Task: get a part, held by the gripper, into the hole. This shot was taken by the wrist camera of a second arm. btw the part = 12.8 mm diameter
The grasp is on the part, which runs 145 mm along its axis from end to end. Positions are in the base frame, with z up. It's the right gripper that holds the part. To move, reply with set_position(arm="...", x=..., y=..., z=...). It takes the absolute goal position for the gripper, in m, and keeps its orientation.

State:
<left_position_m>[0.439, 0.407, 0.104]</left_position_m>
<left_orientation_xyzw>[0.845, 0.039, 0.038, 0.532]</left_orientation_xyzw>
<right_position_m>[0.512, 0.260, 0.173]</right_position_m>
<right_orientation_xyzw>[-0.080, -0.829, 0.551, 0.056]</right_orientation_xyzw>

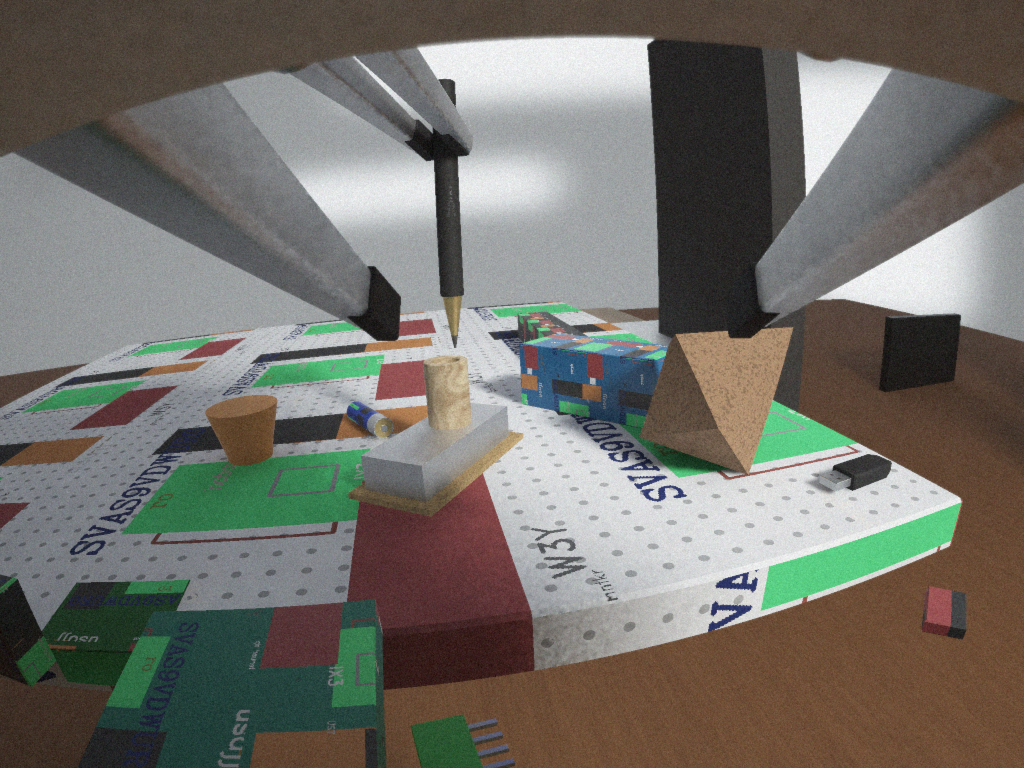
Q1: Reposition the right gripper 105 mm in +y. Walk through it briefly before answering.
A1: Now at [0.512, 0.260, 0.173]
Move by [0.000, 0.105, 0.000]
x: 0.512 + 0.000 = 0.512
y: 0.260 + 0.105 = 0.365
z: 0.173 + 0.000 = 0.173
So: set_position(arm="right", x=0.512, y=0.365, z=0.173)
